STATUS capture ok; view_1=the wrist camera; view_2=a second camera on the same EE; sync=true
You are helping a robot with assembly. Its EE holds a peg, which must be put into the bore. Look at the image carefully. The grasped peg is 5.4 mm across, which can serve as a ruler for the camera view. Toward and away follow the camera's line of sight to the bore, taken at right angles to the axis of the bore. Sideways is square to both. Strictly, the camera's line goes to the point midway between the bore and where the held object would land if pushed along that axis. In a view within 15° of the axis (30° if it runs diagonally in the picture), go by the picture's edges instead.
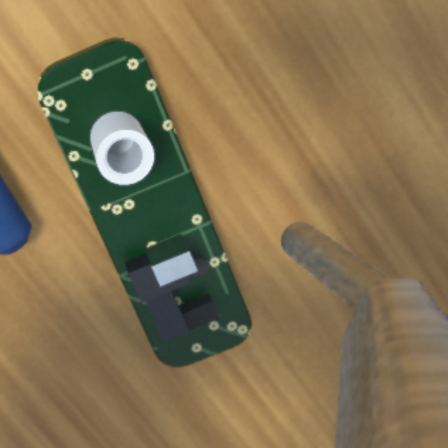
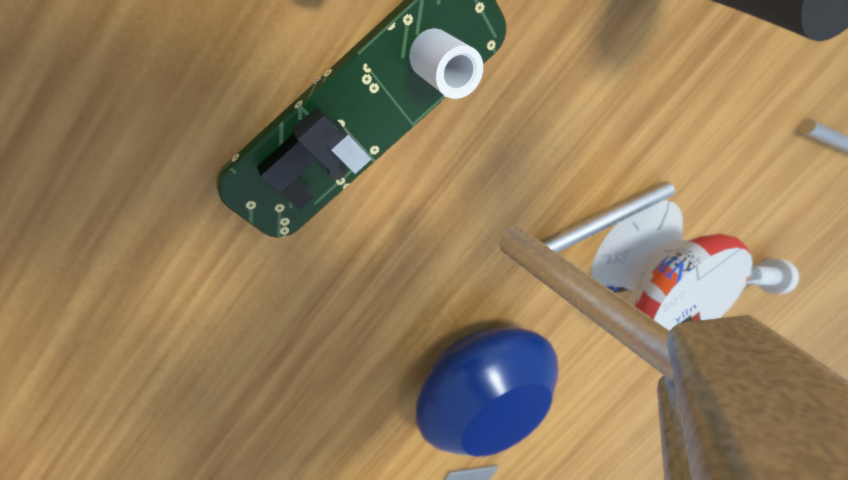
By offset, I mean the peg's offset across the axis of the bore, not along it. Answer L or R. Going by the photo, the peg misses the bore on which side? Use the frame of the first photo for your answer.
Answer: R
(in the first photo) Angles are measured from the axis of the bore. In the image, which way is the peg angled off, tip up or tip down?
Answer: Tip down
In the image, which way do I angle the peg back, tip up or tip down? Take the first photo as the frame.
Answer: Tip up
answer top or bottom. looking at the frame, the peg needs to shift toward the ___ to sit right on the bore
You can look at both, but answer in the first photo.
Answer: top
